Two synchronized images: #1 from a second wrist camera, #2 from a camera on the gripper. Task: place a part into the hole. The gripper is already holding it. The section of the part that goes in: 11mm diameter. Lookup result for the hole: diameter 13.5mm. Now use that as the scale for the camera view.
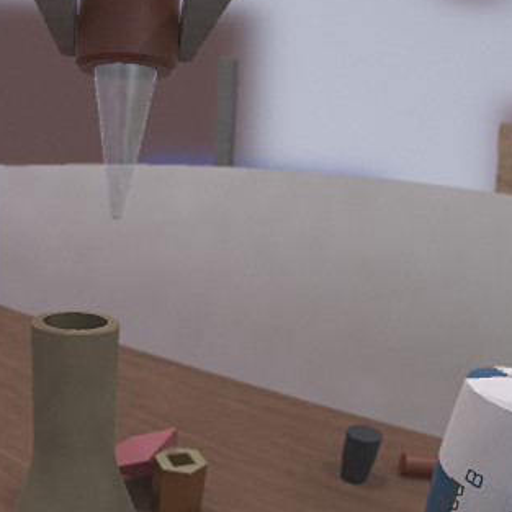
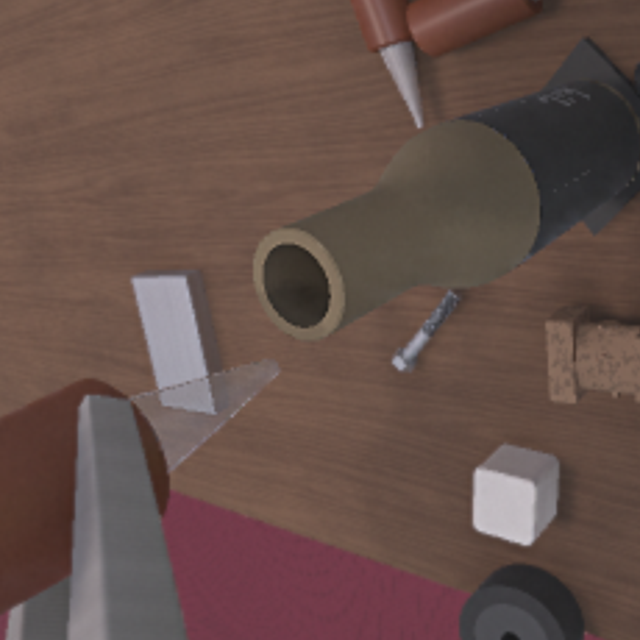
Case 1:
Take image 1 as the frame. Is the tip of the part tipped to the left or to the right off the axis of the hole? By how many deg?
0 degrees
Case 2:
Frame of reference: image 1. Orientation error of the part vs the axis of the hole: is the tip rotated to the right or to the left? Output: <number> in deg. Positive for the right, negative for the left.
0
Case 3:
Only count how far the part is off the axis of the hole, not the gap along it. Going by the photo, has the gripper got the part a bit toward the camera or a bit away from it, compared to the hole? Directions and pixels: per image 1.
A bit toward the camera, 11.4 mm.
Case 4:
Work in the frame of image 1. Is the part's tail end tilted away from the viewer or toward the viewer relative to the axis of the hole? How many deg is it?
0 degrees
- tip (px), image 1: (117, 218)
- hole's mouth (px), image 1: (75, 320)
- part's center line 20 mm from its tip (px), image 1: (123, 104)
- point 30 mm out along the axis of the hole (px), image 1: (80, 172)
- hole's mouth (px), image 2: (295, 286)
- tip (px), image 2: (272, 366)
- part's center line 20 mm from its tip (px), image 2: (160, 429)
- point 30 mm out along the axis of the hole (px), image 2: (155, 353)
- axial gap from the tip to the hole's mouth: 22.0 mm
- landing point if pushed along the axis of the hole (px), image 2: (367, 312)
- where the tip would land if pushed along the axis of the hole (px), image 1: (111, 338)
